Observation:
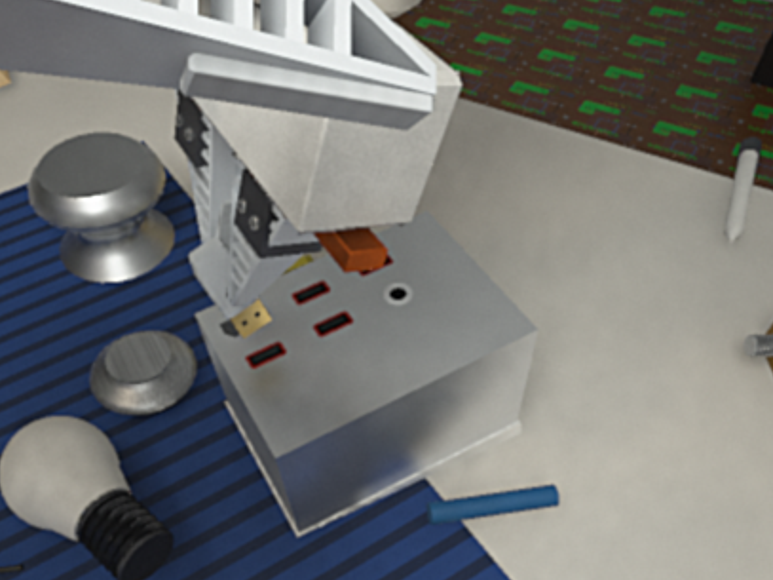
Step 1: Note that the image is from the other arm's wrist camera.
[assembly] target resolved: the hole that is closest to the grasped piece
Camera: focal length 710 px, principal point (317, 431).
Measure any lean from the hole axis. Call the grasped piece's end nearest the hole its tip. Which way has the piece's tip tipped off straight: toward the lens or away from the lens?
Toward the lens, by 8°.
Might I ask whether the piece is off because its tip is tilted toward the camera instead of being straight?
Yes
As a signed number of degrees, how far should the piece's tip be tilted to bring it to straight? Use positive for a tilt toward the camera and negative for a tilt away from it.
-8°
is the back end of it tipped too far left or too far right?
left
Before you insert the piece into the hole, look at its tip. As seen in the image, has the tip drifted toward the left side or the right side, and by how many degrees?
The right side, 14 degrees
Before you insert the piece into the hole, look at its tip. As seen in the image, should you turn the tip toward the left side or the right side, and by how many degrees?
The left side, 14 degrees
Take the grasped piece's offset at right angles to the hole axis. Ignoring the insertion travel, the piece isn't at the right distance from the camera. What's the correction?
Bring it closer to the camera.
